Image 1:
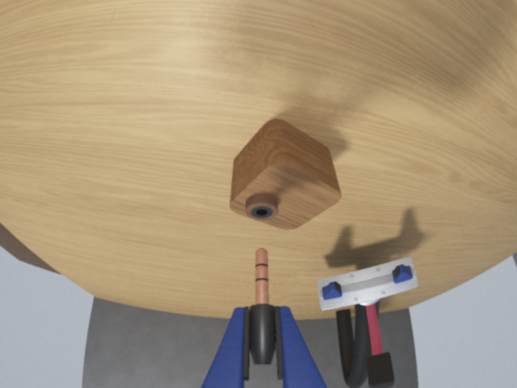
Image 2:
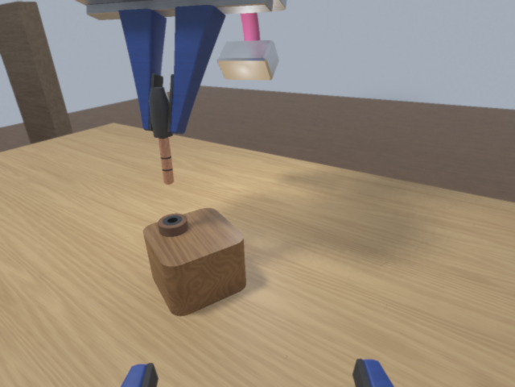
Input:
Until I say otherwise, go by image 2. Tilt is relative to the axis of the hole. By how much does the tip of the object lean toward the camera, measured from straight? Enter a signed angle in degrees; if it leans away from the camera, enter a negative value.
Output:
2°
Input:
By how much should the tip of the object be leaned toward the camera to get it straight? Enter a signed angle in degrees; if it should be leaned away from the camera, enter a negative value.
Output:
-2°
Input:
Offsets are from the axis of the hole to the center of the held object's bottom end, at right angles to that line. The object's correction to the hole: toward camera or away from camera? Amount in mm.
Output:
Toward camera, 3 mm.
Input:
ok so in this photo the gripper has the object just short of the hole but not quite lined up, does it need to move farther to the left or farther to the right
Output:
farther to the left
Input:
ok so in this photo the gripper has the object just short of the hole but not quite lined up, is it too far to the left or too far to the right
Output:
too far to the right
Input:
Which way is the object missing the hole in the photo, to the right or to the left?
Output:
It's missing it to the right.
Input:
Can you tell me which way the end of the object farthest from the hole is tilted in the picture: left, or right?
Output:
Right
